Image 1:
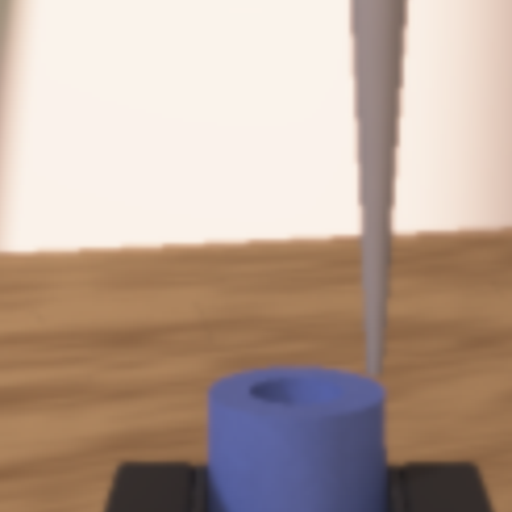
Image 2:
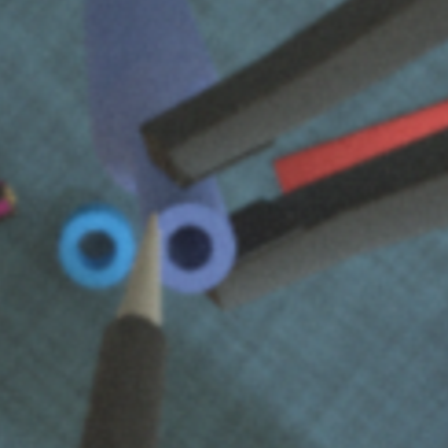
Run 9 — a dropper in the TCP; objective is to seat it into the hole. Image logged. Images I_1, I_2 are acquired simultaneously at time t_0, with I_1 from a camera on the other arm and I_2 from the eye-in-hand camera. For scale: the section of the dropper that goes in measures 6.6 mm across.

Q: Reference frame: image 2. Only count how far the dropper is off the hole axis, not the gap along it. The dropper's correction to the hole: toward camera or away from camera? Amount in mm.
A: Away from camera, 6.3 mm.

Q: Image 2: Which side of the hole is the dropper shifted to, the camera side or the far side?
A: The camera side, 6.3 mm.

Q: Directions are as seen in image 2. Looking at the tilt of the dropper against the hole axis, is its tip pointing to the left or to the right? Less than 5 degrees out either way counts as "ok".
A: right

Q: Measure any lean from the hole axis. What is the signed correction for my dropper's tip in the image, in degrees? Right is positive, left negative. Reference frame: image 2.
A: -8°
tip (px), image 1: [375, 374]
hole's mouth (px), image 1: [296, 390]
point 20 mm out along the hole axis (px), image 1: [295, 130]
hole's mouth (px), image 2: [190, 248]
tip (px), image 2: [154, 217]
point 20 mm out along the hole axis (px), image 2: [205, 312]
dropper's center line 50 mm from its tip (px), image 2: [126, 399]
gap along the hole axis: 0.2 mm
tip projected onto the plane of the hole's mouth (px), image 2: [154, 216]
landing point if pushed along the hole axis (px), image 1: [375, 377]

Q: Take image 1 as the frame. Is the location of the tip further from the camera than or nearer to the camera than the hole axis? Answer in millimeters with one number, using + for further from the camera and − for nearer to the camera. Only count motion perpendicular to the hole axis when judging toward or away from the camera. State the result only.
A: 4.2

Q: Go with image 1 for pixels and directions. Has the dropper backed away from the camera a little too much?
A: Yes
